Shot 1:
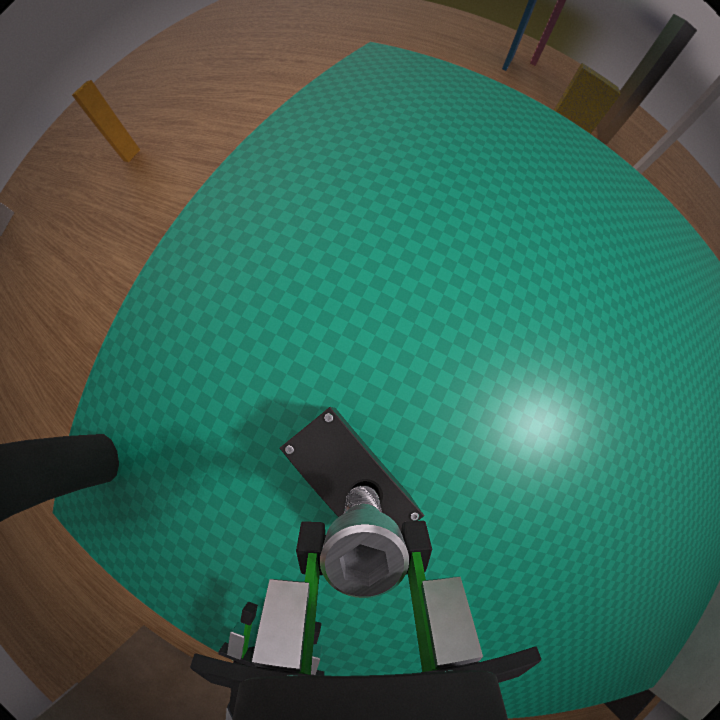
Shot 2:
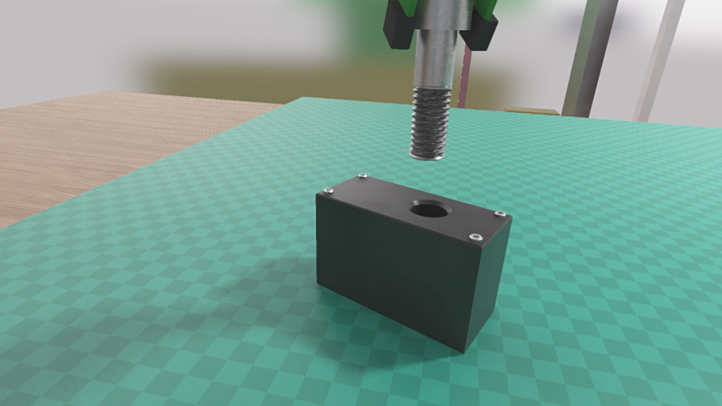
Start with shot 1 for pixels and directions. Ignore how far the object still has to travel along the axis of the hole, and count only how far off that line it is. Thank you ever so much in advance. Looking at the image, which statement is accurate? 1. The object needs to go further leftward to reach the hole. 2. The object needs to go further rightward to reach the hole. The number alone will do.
2
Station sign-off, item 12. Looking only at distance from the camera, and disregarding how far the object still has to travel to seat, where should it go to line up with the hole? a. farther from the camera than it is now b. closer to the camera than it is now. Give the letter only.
a
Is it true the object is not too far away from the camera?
Yes
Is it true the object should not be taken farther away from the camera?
No
